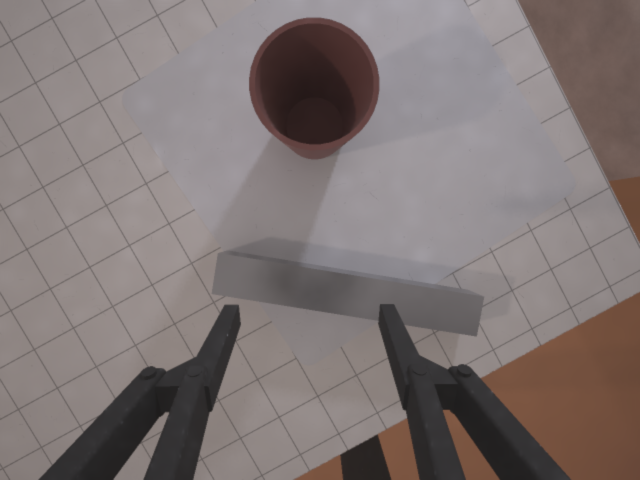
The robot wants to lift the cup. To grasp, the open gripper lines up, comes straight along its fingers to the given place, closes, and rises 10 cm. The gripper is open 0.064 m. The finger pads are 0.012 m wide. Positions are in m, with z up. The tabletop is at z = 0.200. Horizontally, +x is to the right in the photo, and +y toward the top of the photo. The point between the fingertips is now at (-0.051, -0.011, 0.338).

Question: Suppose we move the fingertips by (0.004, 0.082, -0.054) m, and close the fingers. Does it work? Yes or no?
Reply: No

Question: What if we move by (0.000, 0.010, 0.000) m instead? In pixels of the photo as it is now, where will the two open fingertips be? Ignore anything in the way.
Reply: (239, 293) and (379, 292)

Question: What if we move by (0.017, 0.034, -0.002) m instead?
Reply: (276, 240) and (414, 240)

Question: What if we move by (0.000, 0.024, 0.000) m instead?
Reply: (239, 263) and (379, 263)

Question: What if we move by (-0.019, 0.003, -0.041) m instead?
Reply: (221, 292) and (332, 291)

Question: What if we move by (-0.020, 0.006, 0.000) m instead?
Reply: (196, 302) and (336, 301)

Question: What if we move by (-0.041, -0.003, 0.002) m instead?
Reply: (147, 323) and (289, 322)

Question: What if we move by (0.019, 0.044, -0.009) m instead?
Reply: (282, 219) and (414, 219)

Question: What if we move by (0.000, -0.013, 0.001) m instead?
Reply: (240, 343) and (378, 342)
